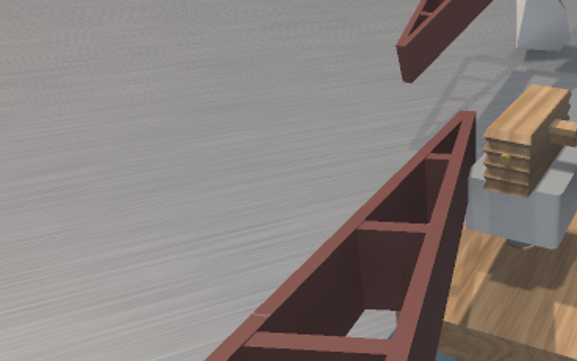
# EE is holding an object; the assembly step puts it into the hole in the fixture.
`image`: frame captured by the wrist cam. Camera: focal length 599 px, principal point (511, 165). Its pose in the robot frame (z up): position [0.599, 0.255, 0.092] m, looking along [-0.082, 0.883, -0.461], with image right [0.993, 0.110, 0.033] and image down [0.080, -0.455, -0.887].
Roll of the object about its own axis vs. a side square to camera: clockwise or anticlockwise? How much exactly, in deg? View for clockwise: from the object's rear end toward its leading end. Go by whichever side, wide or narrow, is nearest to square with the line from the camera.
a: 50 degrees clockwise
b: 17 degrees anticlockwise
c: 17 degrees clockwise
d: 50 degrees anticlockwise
c
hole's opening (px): (524, 234)
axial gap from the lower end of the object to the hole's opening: 6 mm
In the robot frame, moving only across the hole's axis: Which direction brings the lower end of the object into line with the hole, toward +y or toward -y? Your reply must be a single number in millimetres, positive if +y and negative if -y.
9
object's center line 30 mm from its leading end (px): (531, 121)
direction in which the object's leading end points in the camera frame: [-0.04, 0.89, 0.46]
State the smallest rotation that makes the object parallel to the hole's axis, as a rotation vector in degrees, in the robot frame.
[0, 0, 0]
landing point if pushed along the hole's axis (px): (523, 254)
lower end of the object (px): (524, 233)
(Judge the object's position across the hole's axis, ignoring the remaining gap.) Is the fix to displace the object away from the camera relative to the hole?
Yes
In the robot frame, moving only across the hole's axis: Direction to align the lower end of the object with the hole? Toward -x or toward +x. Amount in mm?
-x, 1 mm
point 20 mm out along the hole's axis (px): (528, 167)
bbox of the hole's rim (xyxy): [505, 221, 543, 248]
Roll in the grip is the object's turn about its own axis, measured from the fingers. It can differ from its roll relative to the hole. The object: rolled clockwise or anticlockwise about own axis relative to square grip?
clockwise
